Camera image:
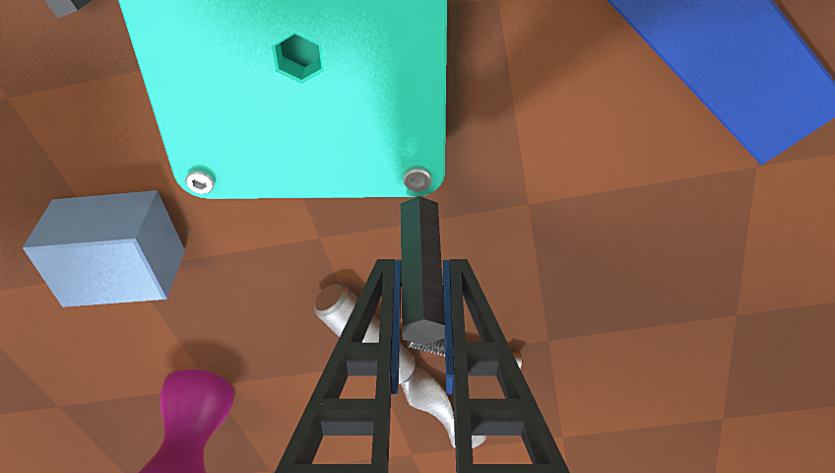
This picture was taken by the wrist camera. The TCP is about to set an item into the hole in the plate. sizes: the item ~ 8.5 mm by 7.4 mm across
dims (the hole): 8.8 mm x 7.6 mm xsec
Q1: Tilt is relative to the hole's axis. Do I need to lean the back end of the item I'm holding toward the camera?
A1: Yes.

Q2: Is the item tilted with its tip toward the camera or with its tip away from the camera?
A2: It's tilted 8° with its tip toward the camera.

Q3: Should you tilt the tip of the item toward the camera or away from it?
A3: away

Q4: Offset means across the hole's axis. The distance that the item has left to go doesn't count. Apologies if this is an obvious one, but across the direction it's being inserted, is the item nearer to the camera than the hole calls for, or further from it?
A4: further

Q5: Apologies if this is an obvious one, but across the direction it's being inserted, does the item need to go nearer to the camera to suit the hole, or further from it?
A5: nearer

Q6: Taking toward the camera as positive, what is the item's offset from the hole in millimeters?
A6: -27 mm

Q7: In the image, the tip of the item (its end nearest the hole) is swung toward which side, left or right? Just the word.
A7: left

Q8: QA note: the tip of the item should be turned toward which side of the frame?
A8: Right

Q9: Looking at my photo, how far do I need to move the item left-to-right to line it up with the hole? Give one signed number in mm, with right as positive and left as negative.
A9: -25 mm
